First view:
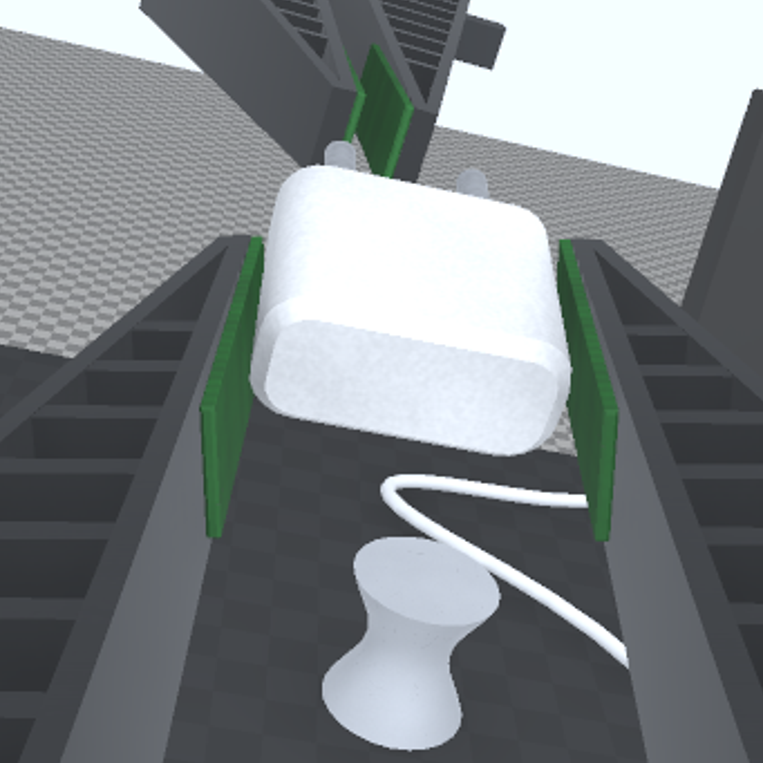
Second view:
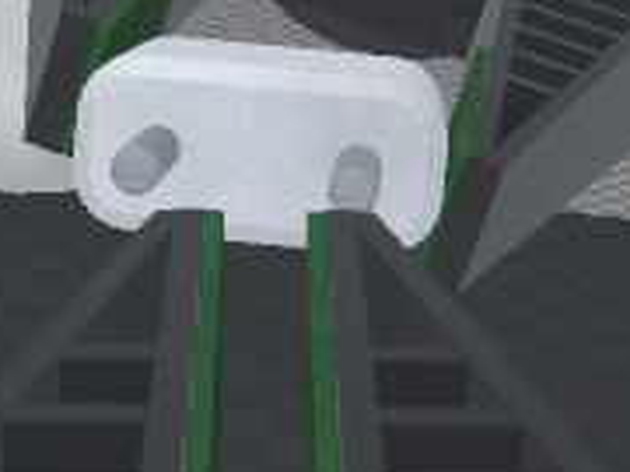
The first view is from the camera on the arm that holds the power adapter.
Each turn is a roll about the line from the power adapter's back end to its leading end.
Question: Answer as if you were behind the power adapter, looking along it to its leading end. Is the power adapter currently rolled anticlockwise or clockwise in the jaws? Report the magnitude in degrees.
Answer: 14 deg clockwise

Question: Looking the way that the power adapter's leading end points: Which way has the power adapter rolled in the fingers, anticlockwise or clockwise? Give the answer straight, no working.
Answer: Clockwise
